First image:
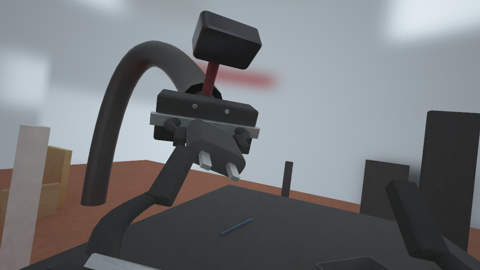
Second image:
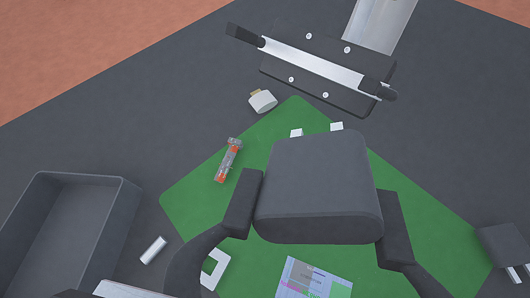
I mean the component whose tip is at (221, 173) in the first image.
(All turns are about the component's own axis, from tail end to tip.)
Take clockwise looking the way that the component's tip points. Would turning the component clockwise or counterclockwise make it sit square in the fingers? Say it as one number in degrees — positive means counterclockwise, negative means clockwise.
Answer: -19.6
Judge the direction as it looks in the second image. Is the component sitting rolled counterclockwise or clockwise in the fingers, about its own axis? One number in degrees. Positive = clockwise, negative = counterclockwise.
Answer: -19.6
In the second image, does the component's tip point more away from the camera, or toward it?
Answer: away
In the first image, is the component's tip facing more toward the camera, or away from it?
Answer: toward
